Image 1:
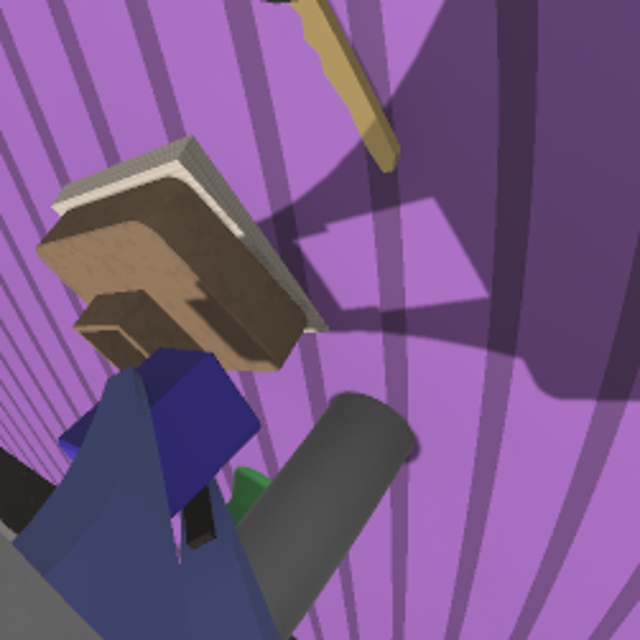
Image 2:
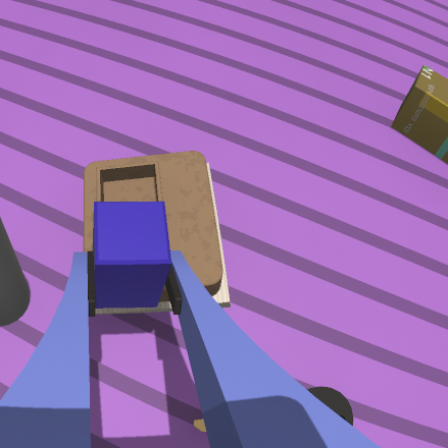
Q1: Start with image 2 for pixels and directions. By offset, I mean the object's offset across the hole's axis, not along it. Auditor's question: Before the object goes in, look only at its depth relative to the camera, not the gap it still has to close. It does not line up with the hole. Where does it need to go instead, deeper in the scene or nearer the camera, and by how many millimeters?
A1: Deeper in the scene, 35 mm

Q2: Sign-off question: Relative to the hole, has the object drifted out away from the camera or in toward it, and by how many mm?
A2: In toward the camera, 35 mm

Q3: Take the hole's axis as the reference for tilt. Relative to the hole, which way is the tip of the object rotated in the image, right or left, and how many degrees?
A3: Left, 12 degrees

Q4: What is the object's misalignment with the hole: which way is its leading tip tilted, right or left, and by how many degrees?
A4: Left, 12 degrees

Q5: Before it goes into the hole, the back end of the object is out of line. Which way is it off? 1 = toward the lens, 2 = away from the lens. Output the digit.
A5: 2

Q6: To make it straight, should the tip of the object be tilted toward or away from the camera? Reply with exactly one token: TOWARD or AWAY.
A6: AWAY

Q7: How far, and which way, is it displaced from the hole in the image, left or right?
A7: 9 mm left
